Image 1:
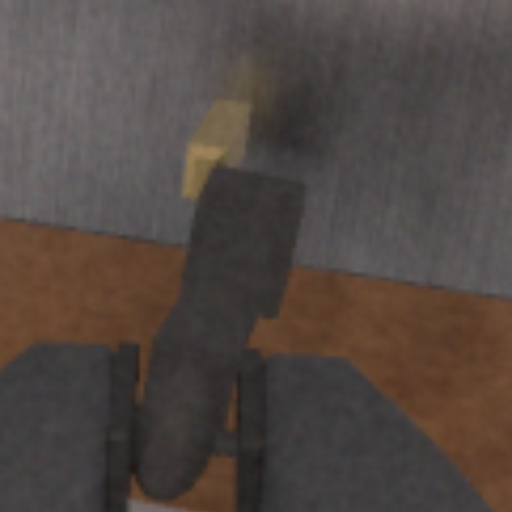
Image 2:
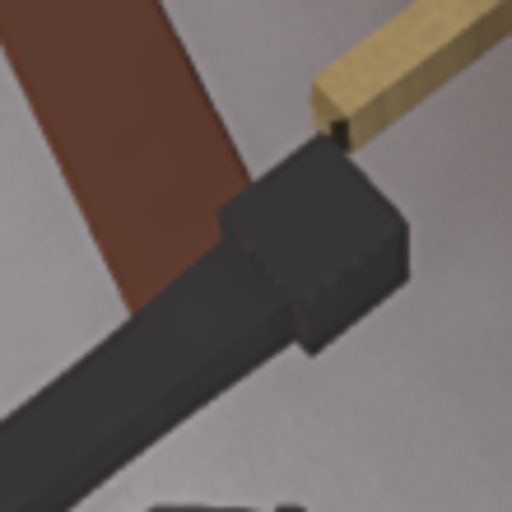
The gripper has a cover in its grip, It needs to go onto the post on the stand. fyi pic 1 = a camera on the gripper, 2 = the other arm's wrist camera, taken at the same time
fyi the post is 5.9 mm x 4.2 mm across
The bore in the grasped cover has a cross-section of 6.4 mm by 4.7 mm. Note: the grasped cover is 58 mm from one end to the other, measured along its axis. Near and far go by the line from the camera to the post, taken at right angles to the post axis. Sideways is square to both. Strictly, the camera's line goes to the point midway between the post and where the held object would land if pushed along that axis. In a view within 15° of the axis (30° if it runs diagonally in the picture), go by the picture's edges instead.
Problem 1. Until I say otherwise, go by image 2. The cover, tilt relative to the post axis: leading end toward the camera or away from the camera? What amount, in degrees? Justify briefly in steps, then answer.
If it were straight, the cover would be seen about 75° from end-on
It's seen about 77° from end-on
Its rear end leans 77 - 75 = 2° away from the camera, so its leading end points toward the camera
Final answer: toward, 2 deg
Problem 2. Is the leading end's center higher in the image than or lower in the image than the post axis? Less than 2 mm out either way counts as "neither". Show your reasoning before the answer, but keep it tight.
Leading end at (368, 205), post at (321, 125)
Gap along the axis ≈ 0.3 mm
Pushed straight on, it lands at (371, 203)
Its miss has a component of 92.1 px down in the image
Scale that way ≈ 13.39 px/mm
Offset = 92.1 / 13.39 = 6.9 mm
Final answer: lower
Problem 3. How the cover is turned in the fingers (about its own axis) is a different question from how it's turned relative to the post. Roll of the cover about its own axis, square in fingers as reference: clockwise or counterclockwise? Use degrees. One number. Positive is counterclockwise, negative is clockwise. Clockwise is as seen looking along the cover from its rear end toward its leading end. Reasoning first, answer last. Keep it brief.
Across its leading end, its midline runs from (325, 158) to (412, 252)
Square in the fingers, that would run from (326, 163) to (411, 248)
So it's rolled about 8° clockwise
Final answer: -8
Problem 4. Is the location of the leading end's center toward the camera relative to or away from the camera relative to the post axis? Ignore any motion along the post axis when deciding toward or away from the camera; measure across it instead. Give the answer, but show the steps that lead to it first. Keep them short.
Image 2: leading end at (368, 205), post at (321, 125)
Image 1: leading end at (249, 225), post at (203, 175)
Let g be the gap along the axis, d the offset away from image 2's camera, and s the offset downward in image 2
s ≈ 6.9 mm
In image 2 it looks 0.7 mm out along the axis: 0.97 g + 0.26 d - 0.01 s = 0.7
In image 1 it looks 2.4 mm out along the axis: 0.28 g + 0.96 d + 0.07 s = 2.4
Solving: g = 0.3 mm, d = 1.9 mm
Final answer: away
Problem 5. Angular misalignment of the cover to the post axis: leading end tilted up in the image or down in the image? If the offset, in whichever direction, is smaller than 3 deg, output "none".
none
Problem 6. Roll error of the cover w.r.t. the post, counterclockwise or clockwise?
clockwise
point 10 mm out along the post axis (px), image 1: (190, 200)
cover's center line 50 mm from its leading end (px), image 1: (178, 420)
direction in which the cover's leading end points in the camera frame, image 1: [0.25, -0.30, 0.92]
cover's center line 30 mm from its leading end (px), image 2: (52, 453)
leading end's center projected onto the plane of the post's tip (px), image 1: (250, 224)
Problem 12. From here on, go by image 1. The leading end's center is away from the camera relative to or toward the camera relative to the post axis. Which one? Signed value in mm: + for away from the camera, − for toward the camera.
2.9
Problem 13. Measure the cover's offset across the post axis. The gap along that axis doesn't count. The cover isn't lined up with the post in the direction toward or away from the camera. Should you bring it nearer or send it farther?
Nearer
